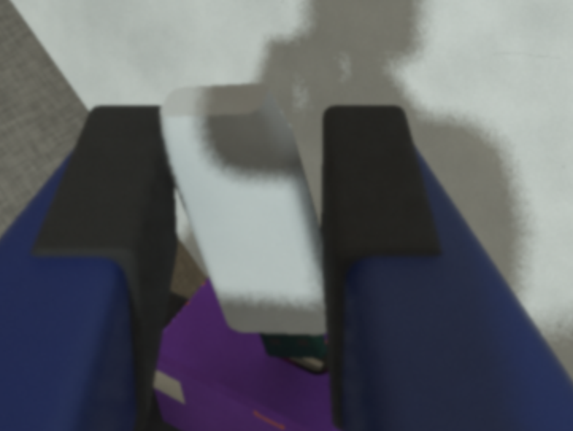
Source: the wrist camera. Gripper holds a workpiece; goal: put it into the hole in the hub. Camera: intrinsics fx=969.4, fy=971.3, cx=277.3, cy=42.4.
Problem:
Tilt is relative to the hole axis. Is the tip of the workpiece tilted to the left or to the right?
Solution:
The tip is tilted to the right.
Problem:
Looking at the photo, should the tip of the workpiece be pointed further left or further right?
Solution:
It should be pointed further left.
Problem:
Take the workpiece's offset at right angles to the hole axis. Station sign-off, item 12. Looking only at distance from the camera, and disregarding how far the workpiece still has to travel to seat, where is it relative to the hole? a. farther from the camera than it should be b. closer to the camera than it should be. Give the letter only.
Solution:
b
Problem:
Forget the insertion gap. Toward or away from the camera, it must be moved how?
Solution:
Away from the camera
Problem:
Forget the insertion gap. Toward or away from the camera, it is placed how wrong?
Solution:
Too much toward the camera
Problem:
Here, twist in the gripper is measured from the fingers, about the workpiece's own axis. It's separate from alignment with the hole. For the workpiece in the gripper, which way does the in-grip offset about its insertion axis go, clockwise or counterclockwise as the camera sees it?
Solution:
clockwise
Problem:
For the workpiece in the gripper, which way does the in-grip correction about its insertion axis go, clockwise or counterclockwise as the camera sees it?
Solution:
counterclockwise
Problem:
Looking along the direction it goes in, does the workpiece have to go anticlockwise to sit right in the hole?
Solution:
No
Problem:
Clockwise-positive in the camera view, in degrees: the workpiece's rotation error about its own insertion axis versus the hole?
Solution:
-19.3°
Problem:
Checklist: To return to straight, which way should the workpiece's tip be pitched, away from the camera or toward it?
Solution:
The tip should be pitched 4.4° away from the camera.
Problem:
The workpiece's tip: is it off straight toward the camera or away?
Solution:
Toward, by 4.4°.
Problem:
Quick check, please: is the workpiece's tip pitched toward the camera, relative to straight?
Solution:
Yes
